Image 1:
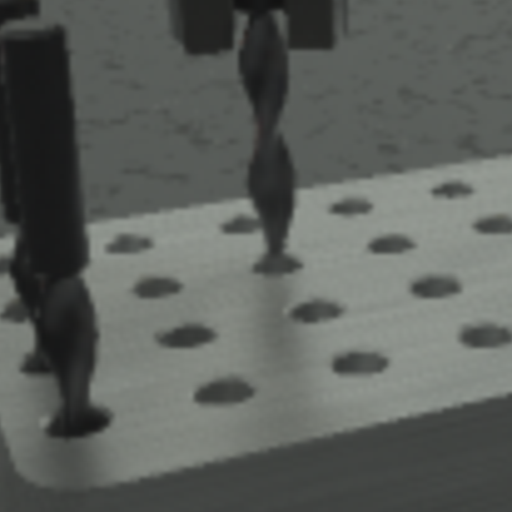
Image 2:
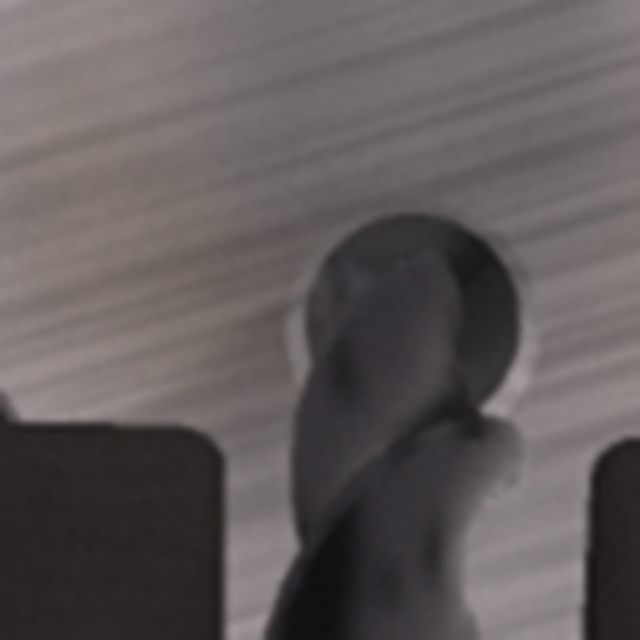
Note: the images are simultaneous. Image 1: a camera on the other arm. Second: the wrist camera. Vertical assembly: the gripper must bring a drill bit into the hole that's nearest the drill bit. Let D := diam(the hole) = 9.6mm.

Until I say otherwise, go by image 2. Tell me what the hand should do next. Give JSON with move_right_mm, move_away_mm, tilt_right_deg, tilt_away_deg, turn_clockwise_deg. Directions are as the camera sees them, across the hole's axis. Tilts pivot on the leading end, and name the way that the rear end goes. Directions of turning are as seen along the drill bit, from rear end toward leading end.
{"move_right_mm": 0.0, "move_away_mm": -0.2, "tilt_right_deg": 0, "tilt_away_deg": 0, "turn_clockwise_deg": 0}
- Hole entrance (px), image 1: (277, 263)
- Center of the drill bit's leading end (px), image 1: (275, 247)
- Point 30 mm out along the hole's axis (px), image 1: (267, 112)
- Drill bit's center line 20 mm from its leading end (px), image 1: (269, 147)
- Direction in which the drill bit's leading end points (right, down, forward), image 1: [0.00, 0.94, 0.34]
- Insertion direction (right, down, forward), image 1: [0.00, 0.94, 0.34]
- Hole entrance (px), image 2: (413, 327)
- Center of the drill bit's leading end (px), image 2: (412, 356)
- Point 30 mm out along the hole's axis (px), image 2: (407, 601)
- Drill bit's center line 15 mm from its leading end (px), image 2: (409, 481)
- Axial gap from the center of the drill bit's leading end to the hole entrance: 3.4 mm
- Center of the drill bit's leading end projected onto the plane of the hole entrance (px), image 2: (413, 332)
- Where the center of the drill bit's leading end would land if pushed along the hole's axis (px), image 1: (277, 264)
